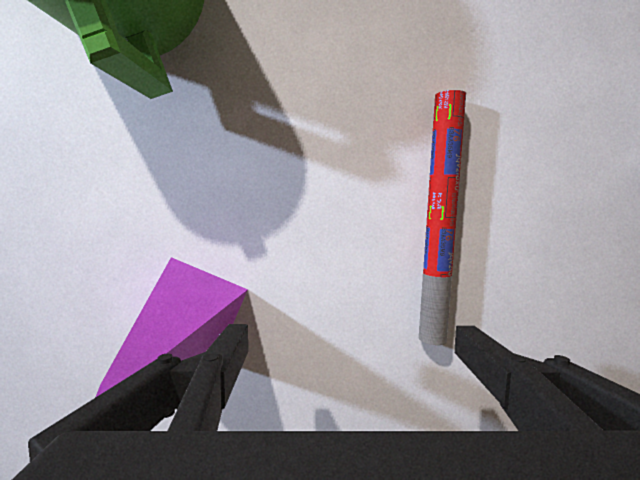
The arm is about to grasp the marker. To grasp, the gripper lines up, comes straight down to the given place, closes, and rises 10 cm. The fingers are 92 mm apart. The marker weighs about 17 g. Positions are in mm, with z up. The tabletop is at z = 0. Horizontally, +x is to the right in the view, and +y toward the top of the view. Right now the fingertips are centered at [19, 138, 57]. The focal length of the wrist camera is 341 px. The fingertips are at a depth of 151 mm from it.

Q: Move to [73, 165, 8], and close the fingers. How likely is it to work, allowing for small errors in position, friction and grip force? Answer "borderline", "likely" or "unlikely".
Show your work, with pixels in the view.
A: Open fingertips: [357, 258] and [514, 259]
Their height above the table: 8 mm
Way in: clear.
The fingers overlap it by 8 mm from their tips.
Width at the pads: 15 mm
Once gripped, the pads press on it head-on.
Weight: about 17 g
Center of mass: [441, 223], 21 mm horizontally from the middle of where it's gripped
The pads can hold that.
Answer: likely
